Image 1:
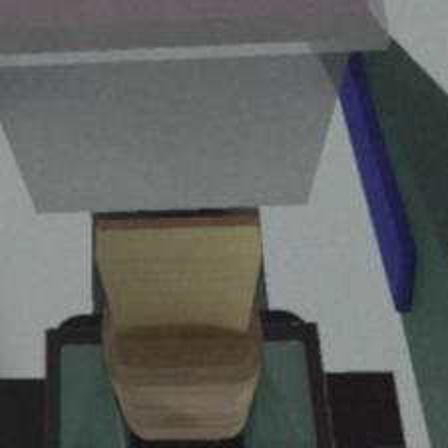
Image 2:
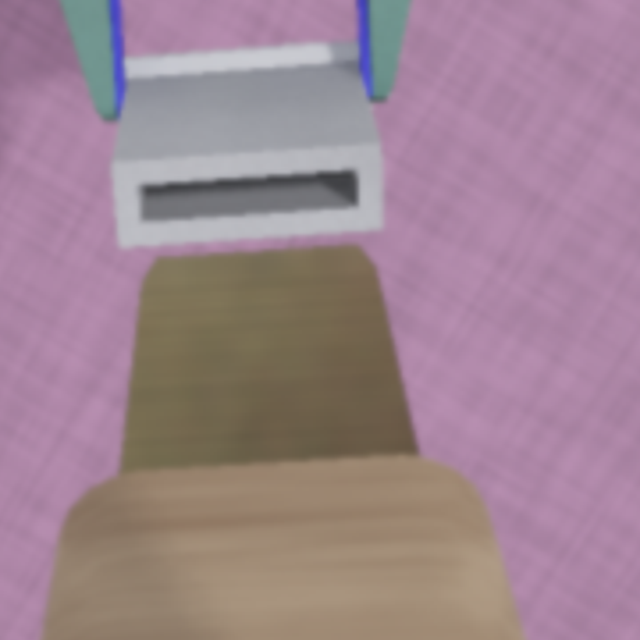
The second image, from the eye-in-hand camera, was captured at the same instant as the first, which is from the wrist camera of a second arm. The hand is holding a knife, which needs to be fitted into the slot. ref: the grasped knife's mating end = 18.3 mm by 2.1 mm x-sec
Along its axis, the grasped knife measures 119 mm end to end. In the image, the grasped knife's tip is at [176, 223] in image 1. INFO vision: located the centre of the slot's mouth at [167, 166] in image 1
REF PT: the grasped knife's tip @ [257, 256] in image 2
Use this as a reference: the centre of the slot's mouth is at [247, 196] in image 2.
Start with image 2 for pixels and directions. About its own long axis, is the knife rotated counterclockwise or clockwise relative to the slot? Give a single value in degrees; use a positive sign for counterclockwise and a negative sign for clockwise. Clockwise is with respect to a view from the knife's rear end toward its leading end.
0.0

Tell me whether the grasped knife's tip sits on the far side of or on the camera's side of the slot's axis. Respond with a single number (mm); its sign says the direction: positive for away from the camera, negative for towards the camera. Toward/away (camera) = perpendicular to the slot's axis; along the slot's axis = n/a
0

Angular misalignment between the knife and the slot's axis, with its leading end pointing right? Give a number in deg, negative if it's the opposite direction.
0.0

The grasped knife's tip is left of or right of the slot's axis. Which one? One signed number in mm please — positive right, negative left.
1

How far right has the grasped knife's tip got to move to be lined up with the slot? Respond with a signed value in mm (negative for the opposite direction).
-1
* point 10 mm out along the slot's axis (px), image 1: [169, 200]
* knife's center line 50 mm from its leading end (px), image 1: [181, 325]
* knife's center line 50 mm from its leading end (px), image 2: [271, 525]
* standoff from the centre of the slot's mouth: 18 mm
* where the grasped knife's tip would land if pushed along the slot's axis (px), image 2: [254, 195]
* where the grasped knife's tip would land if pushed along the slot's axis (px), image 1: [174, 166]
